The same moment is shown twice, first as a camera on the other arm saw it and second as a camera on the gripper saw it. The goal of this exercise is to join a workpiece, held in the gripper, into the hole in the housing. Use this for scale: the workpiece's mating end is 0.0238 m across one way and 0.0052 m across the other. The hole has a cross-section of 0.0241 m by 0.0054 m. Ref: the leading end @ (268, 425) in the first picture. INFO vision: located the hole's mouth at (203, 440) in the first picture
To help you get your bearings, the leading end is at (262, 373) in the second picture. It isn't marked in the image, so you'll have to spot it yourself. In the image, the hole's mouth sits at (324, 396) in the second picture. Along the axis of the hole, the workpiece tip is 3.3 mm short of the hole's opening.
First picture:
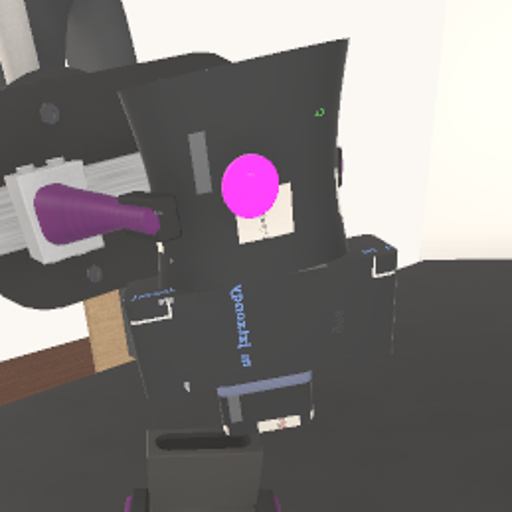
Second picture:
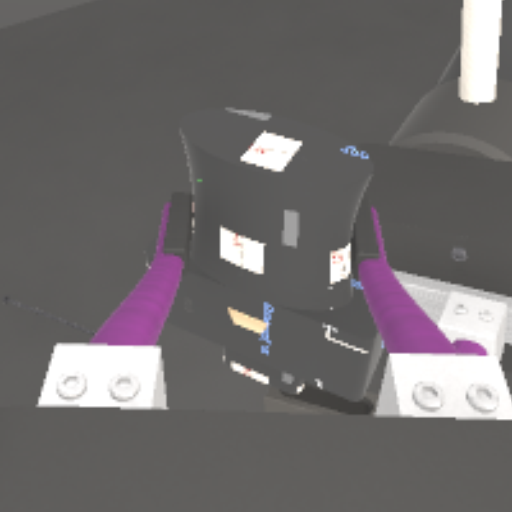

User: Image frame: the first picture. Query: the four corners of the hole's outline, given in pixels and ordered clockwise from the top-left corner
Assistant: (159, 435), (245, 433), (248, 445), (159, 448)
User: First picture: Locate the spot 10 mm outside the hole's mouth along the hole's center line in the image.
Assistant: (204, 410)
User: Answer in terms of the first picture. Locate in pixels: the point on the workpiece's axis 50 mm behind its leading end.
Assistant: (247, 225)
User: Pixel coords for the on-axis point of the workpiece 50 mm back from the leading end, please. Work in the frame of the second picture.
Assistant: (267, 240)
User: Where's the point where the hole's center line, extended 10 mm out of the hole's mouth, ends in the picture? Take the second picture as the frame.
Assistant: (323, 368)
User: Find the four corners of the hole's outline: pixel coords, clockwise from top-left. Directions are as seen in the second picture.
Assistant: (287, 378), (371, 401), (365, 416), (280, 391)
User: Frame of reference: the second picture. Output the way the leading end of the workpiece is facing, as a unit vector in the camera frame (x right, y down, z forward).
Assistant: [0.00, 0.79, 0.62]
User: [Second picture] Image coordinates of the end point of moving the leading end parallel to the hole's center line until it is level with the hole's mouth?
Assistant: (263, 382)
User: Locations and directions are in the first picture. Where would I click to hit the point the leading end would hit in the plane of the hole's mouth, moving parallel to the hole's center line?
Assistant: (267, 435)
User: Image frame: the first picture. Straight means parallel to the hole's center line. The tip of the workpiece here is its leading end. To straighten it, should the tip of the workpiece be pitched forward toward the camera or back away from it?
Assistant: The tip should be pitched back away from the camera.
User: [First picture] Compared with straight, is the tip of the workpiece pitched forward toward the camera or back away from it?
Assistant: The tip is pitched forward toward the camera.
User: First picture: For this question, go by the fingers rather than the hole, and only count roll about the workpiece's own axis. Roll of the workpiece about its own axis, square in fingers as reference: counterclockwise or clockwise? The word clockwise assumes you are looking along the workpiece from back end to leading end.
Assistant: clockwise
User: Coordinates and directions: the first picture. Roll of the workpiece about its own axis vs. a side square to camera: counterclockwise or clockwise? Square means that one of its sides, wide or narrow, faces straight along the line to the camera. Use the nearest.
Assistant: counterclockwise
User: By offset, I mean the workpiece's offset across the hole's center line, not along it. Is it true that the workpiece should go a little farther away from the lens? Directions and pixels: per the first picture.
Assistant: No
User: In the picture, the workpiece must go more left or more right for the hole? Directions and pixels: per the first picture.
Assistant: More left
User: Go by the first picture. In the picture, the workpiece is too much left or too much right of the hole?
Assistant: Too much right
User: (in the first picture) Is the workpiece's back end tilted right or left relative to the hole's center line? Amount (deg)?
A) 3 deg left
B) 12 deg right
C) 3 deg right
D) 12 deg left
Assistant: D
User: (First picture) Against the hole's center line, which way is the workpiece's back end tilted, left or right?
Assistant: left
